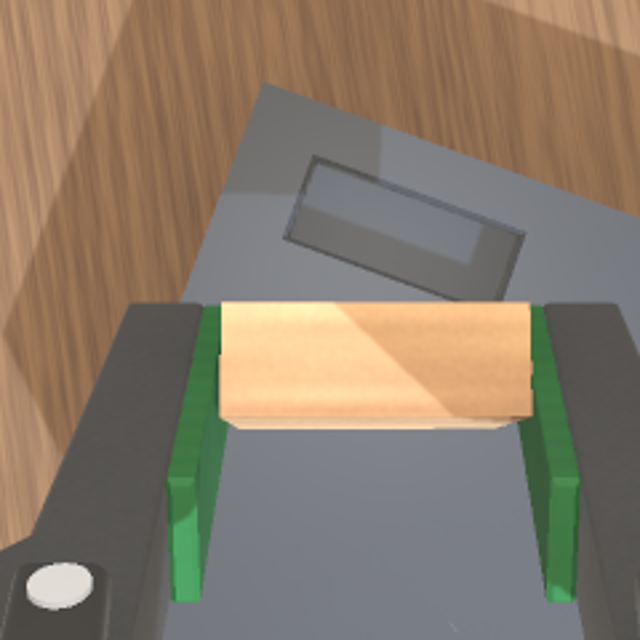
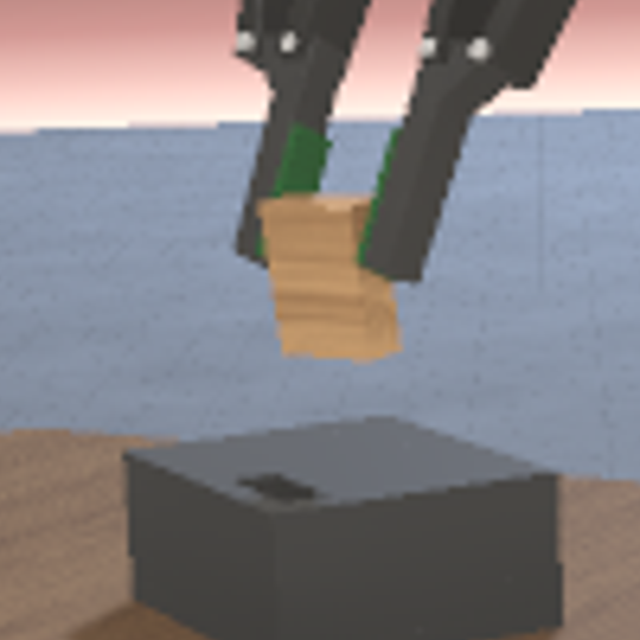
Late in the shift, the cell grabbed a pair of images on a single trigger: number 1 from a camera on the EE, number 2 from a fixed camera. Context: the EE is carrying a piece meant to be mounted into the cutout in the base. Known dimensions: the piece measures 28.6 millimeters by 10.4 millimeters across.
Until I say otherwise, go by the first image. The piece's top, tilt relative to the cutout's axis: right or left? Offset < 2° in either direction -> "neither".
neither

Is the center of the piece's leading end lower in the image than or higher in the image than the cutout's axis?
Lower

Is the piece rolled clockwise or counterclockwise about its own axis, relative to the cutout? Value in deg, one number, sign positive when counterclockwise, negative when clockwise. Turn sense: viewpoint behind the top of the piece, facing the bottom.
20

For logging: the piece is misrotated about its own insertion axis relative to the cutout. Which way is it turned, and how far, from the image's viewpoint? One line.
counterclockwise 20 degrees

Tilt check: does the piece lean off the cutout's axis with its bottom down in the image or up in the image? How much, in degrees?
Down, 7°

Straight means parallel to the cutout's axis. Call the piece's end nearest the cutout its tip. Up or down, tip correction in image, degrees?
Up 7°

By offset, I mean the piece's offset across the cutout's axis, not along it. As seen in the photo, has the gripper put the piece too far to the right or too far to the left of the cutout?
It has put it too far to the left.

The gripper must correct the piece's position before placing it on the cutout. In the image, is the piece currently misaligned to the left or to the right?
To the left

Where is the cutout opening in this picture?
(404, 235)

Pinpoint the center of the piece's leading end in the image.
(366, 381)

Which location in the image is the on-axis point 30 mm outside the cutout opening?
(410, 227)

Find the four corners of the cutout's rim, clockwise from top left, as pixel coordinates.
(315, 159), (521, 234), (494, 312), (287, 236)

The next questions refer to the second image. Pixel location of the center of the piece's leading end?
(341, 351)

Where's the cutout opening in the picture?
(278, 487)

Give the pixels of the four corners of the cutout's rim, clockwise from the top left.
(231, 479), (274, 473), (327, 494), (284, 501)

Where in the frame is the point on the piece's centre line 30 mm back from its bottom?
(322, 224)

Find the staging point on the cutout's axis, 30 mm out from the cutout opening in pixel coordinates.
(272, 357)

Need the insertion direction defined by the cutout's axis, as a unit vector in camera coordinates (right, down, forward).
[0.04, 0.98, 0.22]

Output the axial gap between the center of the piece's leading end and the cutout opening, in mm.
29.1 mm

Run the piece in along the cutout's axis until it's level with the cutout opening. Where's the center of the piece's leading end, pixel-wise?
(347, 476)

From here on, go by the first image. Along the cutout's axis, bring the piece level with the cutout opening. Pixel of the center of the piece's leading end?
(366, 368)

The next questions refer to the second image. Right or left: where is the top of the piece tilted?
left

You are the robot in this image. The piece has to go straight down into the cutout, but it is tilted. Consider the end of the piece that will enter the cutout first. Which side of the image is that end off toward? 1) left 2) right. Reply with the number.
2
